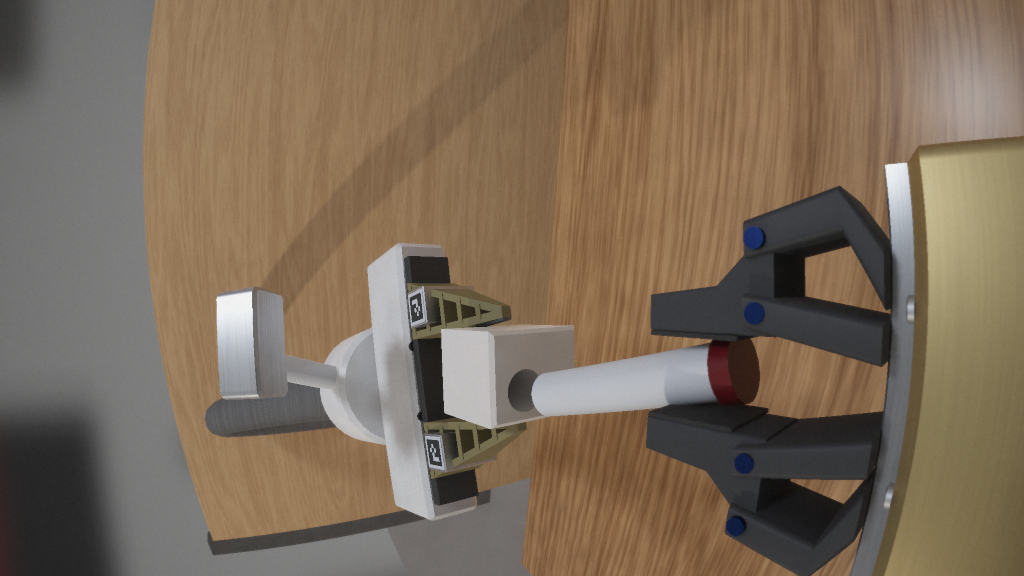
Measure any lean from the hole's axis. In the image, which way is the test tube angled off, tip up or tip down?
Tip down
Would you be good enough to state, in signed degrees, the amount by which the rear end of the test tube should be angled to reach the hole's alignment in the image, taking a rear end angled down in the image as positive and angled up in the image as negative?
+11.1°
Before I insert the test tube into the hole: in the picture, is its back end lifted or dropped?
Lifted
